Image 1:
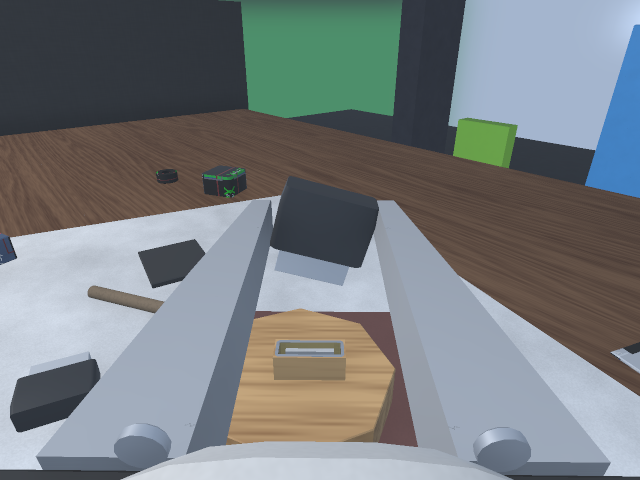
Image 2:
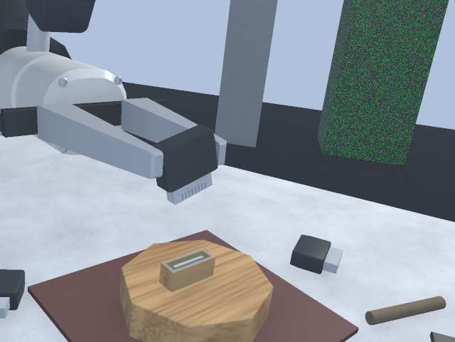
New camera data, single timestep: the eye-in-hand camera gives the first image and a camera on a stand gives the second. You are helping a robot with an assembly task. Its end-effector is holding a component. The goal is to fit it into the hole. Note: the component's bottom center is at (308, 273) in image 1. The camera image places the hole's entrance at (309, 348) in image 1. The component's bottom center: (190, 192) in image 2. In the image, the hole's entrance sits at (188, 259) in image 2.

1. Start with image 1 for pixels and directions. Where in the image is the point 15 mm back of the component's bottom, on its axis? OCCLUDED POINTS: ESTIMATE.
(320, 234)
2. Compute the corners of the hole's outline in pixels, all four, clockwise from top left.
(279, 342), (340, 342), (341, 354), (278, 354)
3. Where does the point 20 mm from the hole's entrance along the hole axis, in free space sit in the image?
(309, 304)
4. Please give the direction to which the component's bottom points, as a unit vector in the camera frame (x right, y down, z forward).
[-0.26, 0.86, 0.44]
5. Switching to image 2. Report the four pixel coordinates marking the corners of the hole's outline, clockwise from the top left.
(165, 263), (202, 250), (210, 256), (174, 270)
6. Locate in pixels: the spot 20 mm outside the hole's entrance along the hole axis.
(192, 224)
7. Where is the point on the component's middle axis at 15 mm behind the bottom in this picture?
(186, 165)
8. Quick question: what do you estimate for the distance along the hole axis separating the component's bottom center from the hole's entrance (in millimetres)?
35.1
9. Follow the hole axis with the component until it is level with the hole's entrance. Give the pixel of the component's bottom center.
(183, 256)
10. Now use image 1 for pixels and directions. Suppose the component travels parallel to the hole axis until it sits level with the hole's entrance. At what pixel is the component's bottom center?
(309, 355)
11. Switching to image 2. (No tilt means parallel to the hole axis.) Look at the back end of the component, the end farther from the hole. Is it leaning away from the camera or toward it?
Toward it
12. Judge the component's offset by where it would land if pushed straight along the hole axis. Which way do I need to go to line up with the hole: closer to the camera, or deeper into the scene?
Closer to the camera.
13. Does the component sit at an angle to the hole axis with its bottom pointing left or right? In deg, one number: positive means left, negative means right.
-11
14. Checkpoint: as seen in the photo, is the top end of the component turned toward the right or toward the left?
left
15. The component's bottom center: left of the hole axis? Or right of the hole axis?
left
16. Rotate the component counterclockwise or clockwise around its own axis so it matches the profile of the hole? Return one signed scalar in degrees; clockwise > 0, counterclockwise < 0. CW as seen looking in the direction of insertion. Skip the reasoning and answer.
0
